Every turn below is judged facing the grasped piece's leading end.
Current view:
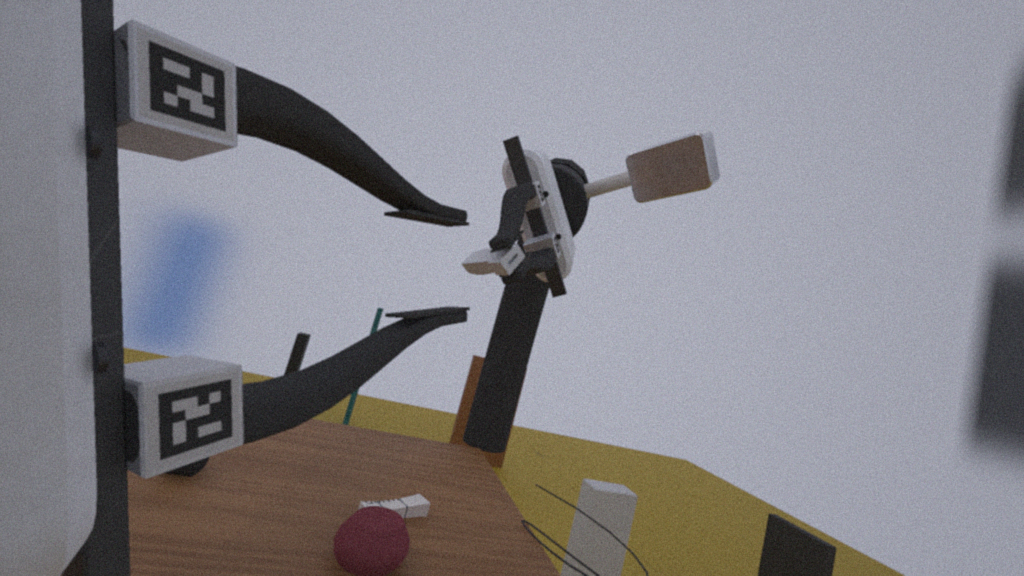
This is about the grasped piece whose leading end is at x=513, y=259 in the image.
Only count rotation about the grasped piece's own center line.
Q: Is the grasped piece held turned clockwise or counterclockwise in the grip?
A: Counterclockwise
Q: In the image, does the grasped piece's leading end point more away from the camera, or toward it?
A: Toward
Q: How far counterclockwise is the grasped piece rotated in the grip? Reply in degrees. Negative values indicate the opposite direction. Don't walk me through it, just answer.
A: 18
